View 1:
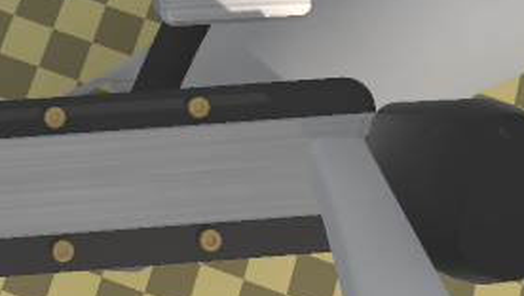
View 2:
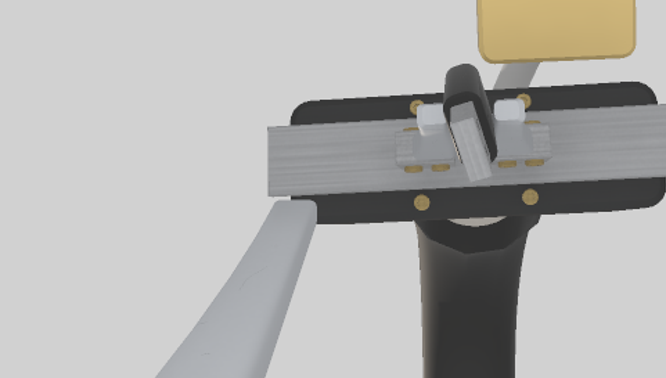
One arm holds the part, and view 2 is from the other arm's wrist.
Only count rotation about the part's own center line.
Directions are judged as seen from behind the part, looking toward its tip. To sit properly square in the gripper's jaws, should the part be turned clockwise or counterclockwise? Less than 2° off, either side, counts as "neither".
Counterclockwise
